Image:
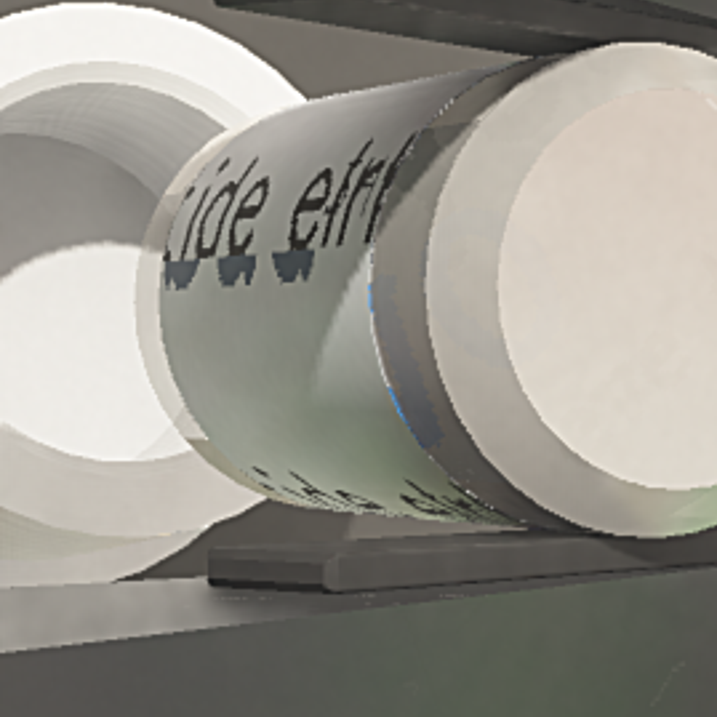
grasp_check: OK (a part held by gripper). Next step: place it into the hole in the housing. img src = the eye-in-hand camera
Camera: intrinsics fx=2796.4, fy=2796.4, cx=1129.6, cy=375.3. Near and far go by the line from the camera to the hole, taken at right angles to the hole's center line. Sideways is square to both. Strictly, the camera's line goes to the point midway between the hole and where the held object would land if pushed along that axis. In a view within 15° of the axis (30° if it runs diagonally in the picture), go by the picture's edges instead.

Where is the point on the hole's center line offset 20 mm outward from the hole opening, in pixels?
[273, 203]
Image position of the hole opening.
[126, 268]
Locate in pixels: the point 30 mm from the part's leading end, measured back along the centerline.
[617, 292]
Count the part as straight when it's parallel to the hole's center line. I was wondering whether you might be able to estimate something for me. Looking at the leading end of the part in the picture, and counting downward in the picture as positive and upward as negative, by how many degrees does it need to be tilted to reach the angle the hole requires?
+7°
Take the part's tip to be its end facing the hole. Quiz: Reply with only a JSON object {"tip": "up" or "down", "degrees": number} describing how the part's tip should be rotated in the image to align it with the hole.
{"tip": "down", "degrees": 7}
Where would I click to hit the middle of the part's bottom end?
[320, 305]
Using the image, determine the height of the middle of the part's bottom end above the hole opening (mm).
19.9 mm
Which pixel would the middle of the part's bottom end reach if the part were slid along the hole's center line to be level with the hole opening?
[170, 359]
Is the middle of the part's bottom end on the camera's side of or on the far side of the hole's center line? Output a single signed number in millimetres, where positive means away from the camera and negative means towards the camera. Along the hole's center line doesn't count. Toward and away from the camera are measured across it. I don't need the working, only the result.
0.1
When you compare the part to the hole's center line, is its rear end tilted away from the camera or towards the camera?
towards
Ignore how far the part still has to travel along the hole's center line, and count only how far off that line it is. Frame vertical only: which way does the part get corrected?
Toward the top
